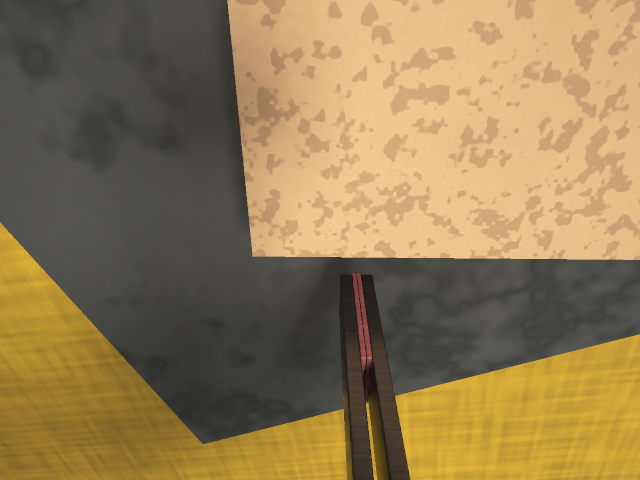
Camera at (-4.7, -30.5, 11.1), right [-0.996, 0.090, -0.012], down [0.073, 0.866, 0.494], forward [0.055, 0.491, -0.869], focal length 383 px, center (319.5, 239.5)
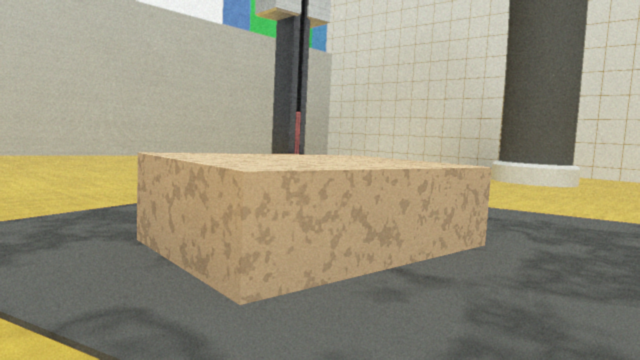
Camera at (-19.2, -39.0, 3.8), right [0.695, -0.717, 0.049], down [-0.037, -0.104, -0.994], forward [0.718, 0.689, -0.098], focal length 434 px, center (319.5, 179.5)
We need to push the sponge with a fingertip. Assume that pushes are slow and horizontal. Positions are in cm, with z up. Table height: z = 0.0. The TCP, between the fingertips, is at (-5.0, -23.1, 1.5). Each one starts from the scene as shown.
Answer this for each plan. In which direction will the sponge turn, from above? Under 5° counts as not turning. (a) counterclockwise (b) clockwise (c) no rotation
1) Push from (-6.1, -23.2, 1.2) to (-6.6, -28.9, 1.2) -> b
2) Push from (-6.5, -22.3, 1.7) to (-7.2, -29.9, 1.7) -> b
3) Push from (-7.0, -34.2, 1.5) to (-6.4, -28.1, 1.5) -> a
